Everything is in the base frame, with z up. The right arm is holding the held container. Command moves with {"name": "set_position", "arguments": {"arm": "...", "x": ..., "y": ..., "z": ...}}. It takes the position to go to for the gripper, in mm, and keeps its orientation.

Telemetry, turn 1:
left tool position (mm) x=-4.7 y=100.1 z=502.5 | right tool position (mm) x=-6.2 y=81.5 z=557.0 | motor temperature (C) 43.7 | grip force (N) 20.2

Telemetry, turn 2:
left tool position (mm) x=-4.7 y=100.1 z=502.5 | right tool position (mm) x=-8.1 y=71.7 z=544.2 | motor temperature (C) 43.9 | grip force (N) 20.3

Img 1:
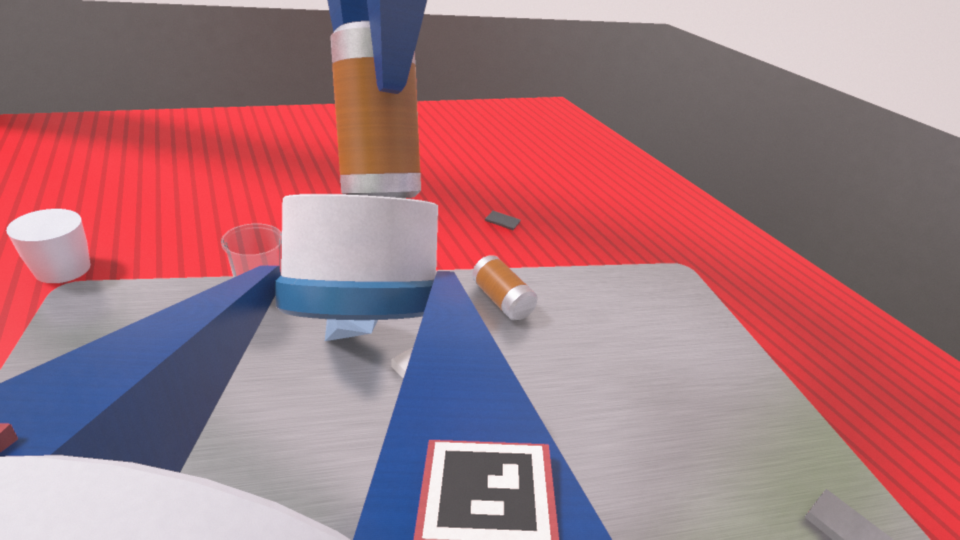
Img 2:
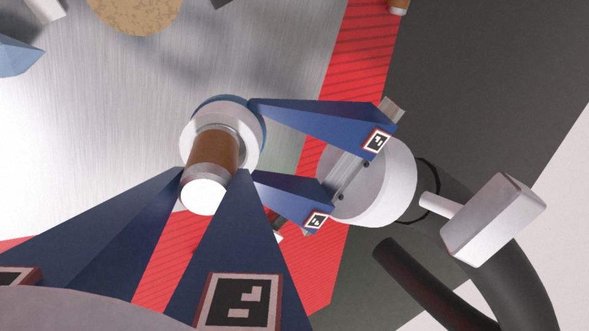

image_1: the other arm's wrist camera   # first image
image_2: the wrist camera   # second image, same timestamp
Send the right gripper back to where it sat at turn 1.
{"name": "set_position", "arguments": {"arm": "right", "x": -6.2, "y": 81.5, "z": 557.0}}
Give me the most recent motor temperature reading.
43.9 C
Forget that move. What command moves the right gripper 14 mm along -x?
{"name": "set_position", "arguments": {"arm": "right", "x": -22.1, "y": 71.7, "z": 544.2}}
